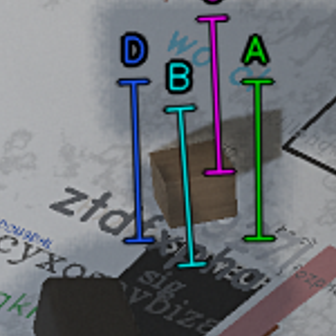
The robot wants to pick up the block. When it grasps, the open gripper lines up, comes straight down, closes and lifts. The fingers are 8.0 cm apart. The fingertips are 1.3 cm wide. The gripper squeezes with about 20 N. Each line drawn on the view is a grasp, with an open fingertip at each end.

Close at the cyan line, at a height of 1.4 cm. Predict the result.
It's held firmly, and lifts cleanly.
